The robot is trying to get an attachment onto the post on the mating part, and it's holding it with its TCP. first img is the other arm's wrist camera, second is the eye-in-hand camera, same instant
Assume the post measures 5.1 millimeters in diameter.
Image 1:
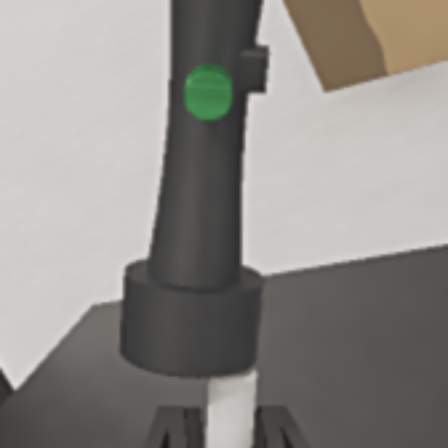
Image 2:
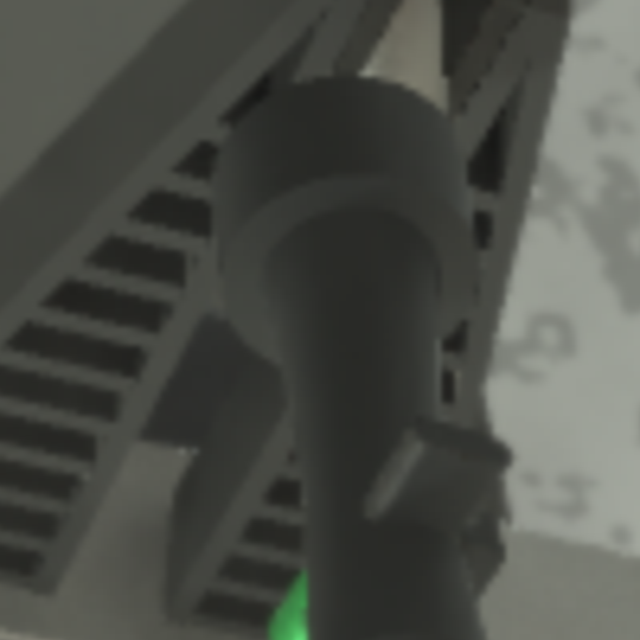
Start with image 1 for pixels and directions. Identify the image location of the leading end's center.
(187, 355)
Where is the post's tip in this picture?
(234, 369)
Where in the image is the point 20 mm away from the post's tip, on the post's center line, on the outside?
(246, 194)
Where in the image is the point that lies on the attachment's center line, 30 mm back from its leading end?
(209, 78)
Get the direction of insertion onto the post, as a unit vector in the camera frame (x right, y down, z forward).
[-0.02, 0.88, 0.48]
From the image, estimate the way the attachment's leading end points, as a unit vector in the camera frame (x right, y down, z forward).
[-0.05, 0.92, 0.39]
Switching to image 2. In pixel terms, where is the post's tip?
(407, 202)
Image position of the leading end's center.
(337, 175)
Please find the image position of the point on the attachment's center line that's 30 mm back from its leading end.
(380, 528)
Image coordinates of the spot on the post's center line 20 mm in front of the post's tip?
(415, 448)
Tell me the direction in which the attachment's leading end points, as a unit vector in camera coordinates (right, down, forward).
[-0.05, -0.79, 0.61]
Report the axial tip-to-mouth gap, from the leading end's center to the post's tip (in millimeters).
0.9 mm
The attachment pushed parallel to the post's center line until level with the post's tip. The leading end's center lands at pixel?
(337, 165)
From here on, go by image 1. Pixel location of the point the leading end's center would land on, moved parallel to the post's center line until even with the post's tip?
(187, 363)
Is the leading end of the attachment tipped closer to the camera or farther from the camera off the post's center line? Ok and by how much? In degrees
closer, 6°
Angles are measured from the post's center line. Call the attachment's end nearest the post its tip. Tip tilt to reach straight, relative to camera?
6° away from the camera.
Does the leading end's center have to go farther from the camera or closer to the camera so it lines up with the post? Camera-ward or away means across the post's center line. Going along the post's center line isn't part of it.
closer
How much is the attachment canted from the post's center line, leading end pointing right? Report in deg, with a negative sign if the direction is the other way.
-1
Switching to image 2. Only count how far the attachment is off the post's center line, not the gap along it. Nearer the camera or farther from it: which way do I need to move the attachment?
Farther from it.
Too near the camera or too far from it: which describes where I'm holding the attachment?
Too near the camera.
